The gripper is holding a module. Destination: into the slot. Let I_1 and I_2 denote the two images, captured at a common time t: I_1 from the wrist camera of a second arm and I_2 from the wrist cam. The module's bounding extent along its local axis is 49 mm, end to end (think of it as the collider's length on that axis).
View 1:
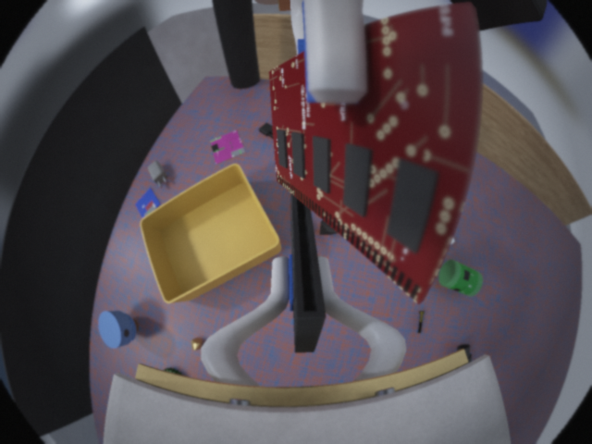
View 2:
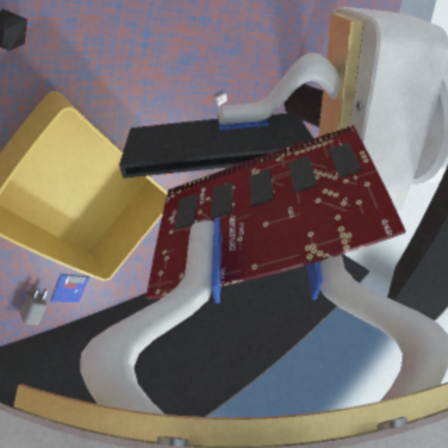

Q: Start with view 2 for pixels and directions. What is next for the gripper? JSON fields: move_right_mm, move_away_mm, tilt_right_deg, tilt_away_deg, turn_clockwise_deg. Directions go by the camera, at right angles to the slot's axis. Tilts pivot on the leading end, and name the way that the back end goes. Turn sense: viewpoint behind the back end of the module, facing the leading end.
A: {"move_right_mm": -13.2, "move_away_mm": 2.8, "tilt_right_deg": 8, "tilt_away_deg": -2, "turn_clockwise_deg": 23}
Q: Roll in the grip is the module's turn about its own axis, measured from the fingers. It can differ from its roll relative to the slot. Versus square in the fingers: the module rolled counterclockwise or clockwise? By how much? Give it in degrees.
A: Counterclockwise, 23°
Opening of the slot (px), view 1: (302, 215)
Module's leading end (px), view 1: (322, 217)
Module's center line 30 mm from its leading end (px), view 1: (321, 113)
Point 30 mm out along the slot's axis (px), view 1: (305, 135)
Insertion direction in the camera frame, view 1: [-0.02, 0.78, 0.62]
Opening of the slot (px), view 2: (220, 161)
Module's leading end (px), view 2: (255, 159)
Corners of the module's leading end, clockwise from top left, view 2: (171, 187), (349, 125), (349, 129), (173, 190)
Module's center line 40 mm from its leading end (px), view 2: (261, 248)
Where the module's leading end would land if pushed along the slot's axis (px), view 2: (251, 147)
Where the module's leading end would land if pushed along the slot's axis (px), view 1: (319, 238)
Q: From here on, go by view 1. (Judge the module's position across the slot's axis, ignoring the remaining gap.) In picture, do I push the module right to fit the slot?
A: No
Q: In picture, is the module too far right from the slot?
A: Yes
